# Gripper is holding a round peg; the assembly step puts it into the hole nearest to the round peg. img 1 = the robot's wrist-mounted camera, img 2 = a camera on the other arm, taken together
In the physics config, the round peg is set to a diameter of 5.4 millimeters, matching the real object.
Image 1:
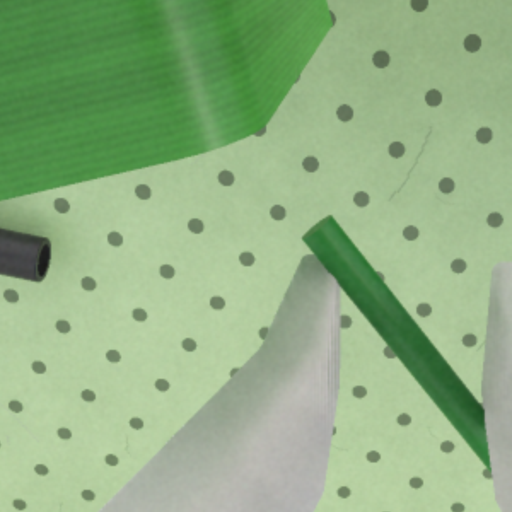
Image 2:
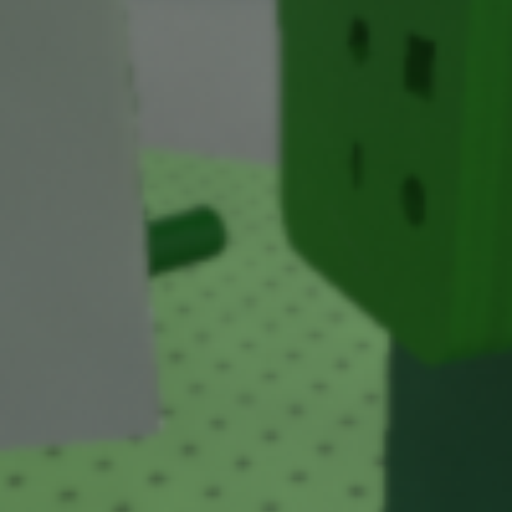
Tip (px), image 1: (316, 227)
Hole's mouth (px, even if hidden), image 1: (254, 53)
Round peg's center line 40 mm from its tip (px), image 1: (479, 431)
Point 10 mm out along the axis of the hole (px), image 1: (276, 129)
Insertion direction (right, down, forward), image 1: [-0.22, -0.87, -0.44]
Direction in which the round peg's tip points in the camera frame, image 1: [-0.60, -0.74, -0.32]
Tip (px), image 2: (208, 231)
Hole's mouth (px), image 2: (413, 201)
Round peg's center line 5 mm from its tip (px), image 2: (171, 242)
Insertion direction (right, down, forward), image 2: [0.92, -0.18, 0.34]
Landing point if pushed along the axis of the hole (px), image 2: (421, 201)
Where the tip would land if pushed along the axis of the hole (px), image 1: (267, 50)
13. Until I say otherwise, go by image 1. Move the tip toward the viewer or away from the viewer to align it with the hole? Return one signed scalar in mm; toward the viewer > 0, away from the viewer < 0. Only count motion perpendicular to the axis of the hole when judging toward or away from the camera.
-1
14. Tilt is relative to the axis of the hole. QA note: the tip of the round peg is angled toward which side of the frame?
Left
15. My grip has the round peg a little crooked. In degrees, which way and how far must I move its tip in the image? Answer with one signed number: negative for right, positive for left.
-23.0°
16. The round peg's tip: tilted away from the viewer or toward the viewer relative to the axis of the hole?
Away
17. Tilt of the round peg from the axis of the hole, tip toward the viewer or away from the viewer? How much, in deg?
Away, 7.1°
